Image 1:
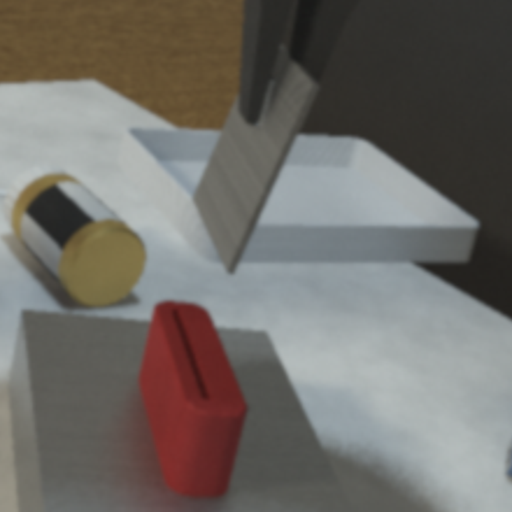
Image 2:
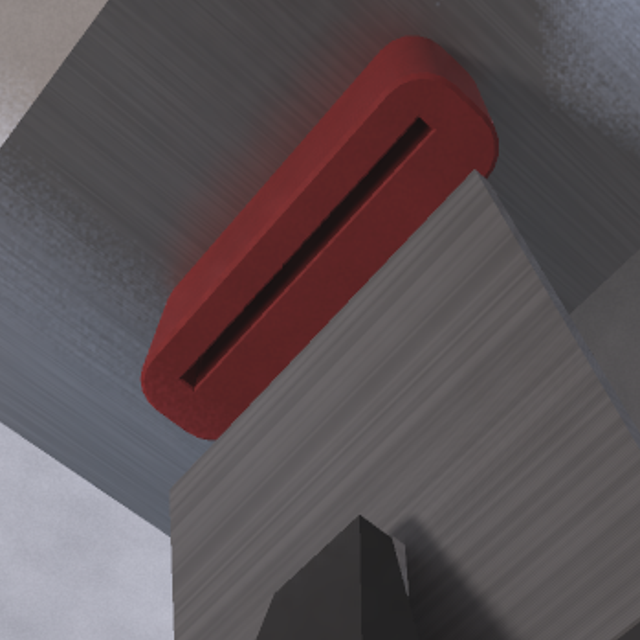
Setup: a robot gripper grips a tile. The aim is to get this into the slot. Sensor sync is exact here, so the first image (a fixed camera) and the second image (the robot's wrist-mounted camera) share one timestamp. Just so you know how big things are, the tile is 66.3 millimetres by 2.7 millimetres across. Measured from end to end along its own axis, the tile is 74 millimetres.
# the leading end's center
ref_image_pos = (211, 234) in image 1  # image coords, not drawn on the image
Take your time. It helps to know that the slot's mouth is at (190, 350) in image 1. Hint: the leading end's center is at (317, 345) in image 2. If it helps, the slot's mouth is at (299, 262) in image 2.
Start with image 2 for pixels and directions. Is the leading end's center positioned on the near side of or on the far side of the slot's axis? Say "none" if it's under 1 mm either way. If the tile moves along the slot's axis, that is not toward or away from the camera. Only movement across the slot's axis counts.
near side

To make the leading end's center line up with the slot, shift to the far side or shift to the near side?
far side
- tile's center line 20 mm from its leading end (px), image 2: (337, 430)

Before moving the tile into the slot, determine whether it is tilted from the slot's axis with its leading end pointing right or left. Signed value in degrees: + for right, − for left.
-9.6

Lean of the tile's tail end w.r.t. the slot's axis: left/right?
right
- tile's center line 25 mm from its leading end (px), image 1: (237, 175)
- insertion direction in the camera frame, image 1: [-0.20, 0.94, 0.28]
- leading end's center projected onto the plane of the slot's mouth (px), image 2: (324, 235)
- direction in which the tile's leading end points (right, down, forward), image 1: [-0.39, 0.89, 0.22]
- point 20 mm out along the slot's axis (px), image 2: (294, 306)
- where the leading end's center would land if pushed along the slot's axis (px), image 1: (187, 341)
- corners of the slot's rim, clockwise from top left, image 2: (419, 117), (432, 130), (194, 389), (181, 379)

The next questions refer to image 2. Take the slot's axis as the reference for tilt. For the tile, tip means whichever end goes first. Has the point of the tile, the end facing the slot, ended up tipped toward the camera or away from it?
Toward the camera
